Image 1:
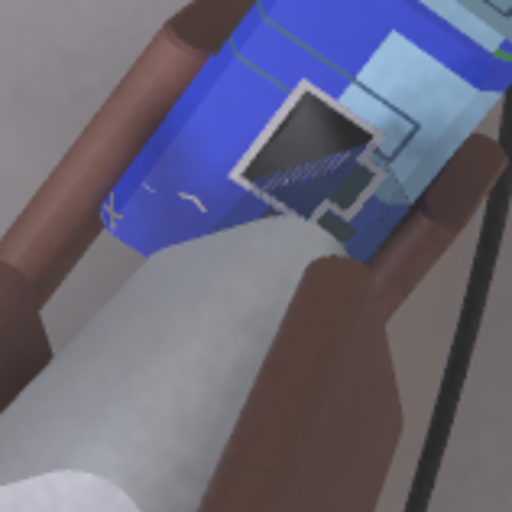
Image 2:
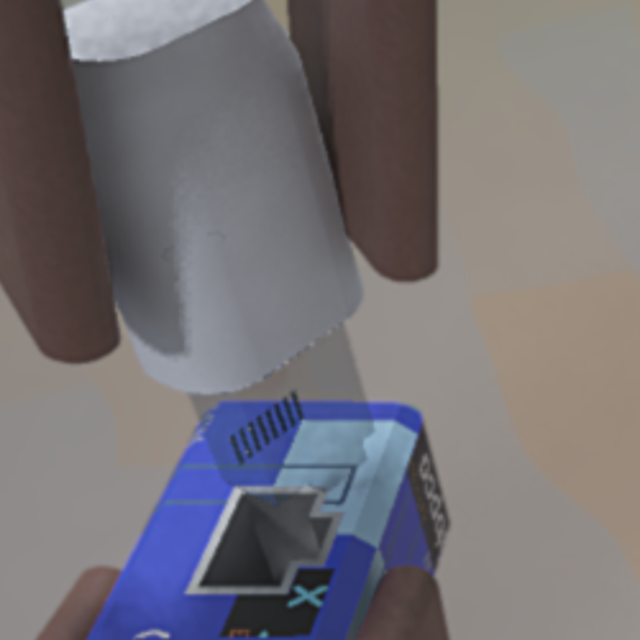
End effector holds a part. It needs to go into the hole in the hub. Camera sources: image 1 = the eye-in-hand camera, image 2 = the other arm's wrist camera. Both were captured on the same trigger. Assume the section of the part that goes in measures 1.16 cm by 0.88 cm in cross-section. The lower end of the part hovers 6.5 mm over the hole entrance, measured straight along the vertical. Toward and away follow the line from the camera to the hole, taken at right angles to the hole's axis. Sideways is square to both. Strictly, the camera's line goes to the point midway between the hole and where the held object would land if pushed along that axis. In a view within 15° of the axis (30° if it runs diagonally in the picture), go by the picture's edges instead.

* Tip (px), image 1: (337, 189)
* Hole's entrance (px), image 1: (307, 155)
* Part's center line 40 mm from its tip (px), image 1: (82, 493)
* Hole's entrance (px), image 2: (260, 538)
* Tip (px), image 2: (301, 457)
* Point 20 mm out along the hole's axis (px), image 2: (197, 373)
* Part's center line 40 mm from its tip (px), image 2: (168, 67)
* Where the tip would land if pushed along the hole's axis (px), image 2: (318, 507)
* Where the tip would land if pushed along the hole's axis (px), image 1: (368, 152)
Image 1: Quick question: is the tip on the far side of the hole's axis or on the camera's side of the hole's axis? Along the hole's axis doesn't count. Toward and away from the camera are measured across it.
Camera's side
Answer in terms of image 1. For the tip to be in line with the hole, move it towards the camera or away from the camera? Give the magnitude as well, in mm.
Away, 4.2 mm
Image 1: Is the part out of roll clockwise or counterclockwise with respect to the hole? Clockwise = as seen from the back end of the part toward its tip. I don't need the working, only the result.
Clockwise
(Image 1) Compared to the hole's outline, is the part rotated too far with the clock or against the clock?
with
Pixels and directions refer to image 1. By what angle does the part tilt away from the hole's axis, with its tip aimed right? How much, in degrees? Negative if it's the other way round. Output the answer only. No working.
0
